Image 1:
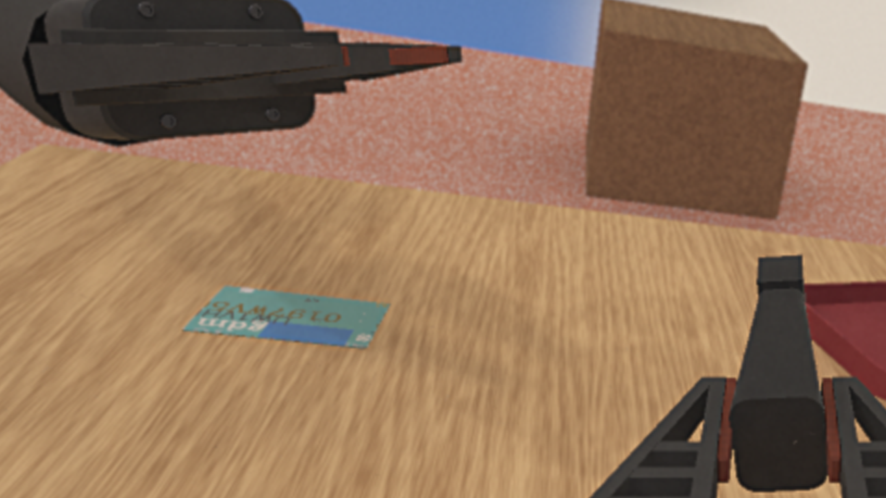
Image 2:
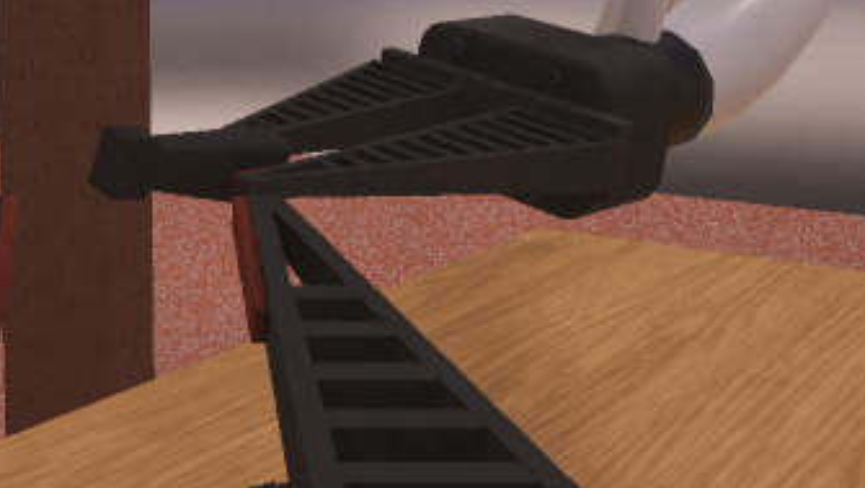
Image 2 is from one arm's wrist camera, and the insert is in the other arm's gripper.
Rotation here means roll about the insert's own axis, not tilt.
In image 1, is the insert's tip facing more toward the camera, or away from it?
Away
